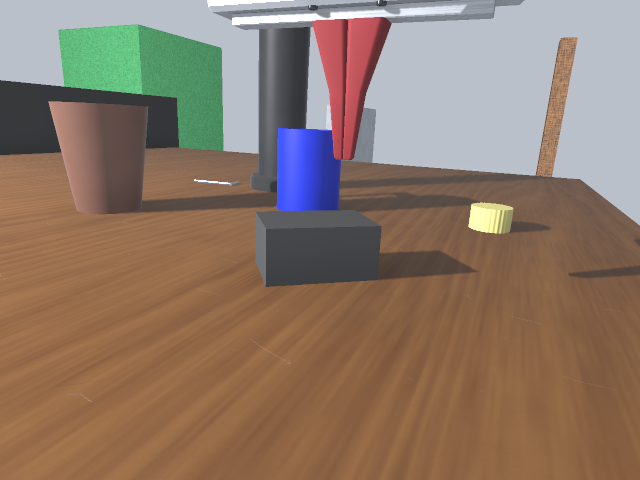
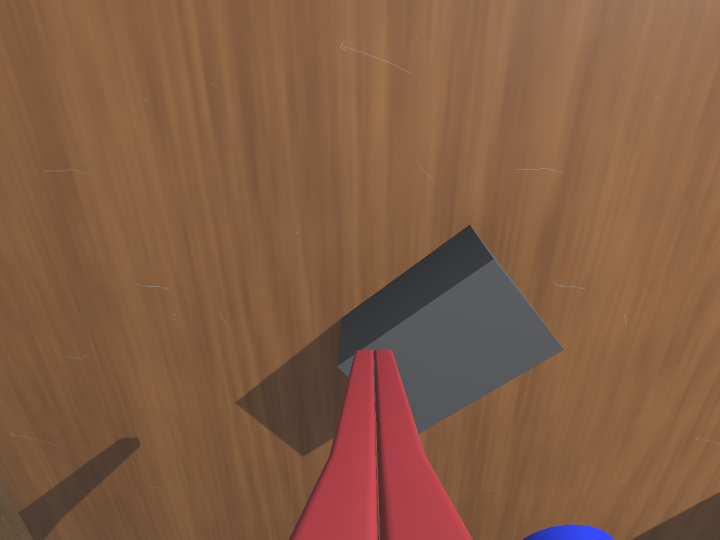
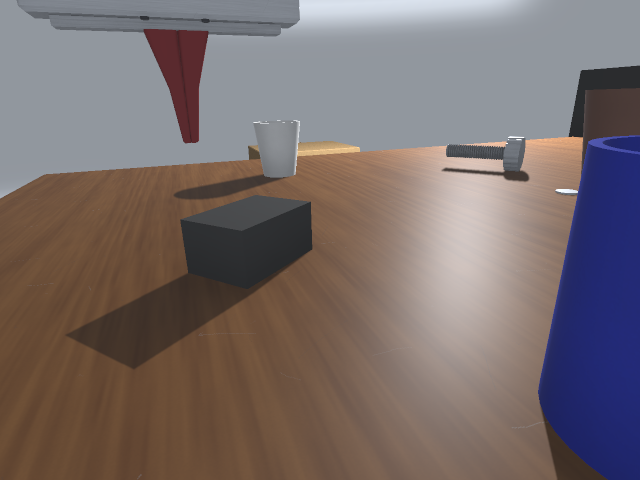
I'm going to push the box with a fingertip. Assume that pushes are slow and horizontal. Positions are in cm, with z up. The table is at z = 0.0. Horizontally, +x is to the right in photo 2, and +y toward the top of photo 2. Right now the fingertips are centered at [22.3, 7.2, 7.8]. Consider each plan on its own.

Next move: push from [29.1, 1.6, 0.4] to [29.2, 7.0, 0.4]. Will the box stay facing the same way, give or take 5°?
No.

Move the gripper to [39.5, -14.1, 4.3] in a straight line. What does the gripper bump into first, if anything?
The mug

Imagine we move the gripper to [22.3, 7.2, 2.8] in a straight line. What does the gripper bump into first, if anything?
Nothing
